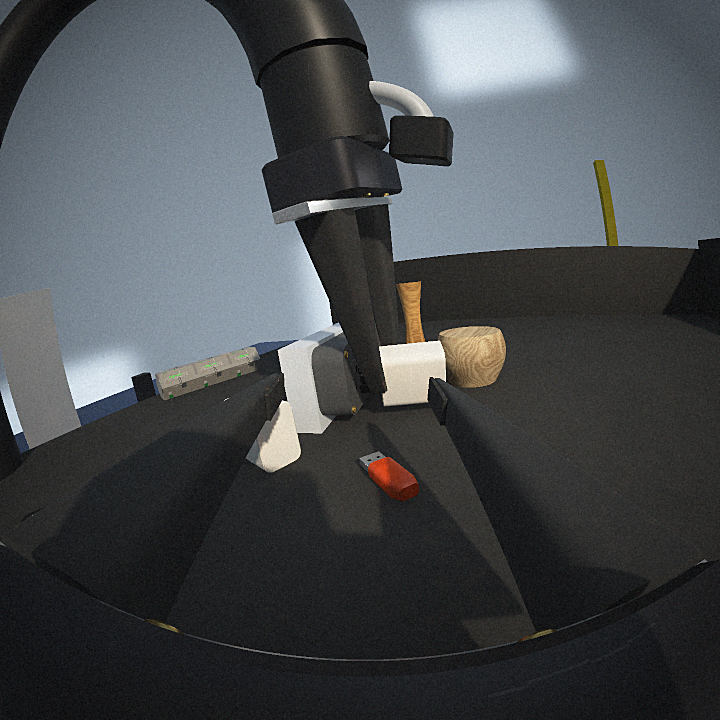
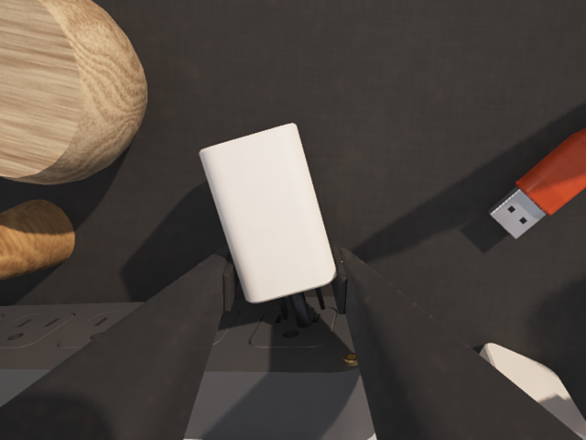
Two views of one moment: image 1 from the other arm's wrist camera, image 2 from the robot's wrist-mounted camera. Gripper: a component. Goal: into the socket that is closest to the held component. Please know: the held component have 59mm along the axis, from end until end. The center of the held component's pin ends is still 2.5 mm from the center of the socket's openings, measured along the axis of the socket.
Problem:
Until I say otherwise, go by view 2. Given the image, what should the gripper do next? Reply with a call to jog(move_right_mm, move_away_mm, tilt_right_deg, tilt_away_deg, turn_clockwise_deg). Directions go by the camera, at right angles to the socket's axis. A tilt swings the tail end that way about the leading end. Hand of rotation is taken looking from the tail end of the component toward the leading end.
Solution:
jog(-3.5, 0.6, 9, -3, 12)
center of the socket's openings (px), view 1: x=357, y=376
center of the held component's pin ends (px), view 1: x=359, y=378
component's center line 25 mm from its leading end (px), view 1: x=394, y=375
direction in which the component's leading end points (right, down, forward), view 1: [-0.99, 0.10, 0.13]
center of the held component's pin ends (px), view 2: x=304, y=317
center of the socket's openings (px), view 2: x=294, y=325
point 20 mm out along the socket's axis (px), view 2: x=287, y=266
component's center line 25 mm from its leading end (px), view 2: x=283, y=244
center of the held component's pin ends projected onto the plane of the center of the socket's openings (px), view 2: x=305, y=324
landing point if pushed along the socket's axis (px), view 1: x=356, y=378

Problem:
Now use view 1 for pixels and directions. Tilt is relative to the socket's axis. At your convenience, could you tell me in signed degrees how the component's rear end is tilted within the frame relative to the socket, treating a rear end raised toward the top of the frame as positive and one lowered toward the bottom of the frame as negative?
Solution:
+2°

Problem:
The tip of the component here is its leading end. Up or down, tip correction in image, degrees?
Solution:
Up 2°
